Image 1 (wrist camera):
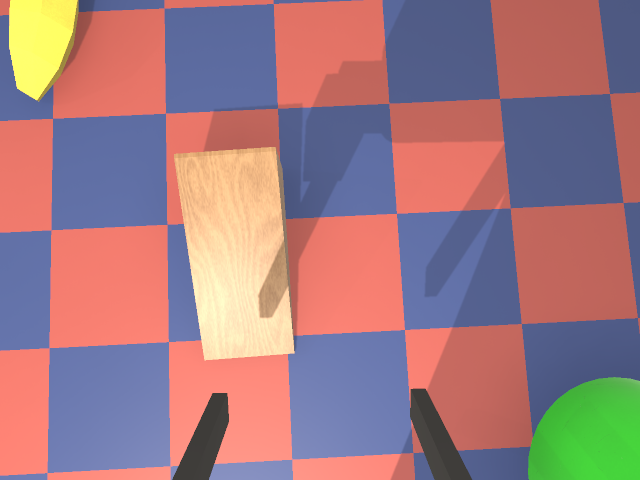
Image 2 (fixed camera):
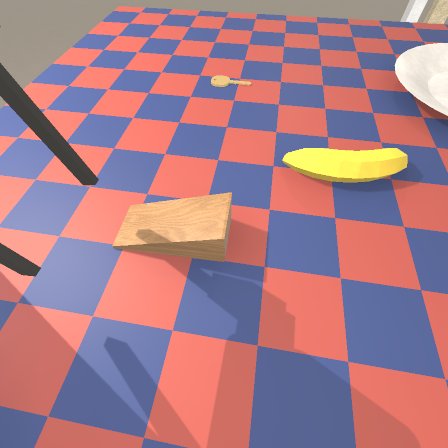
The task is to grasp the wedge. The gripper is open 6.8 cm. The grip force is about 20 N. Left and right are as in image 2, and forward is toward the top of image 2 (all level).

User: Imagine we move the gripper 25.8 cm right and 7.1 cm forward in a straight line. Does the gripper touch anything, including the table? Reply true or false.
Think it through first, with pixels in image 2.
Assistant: Path of the gripper's tip: (64, 221) to (408, 151)
Height above the table: 5.1 cm to 5.1 cm
Nothing is in the way.
Answer: false
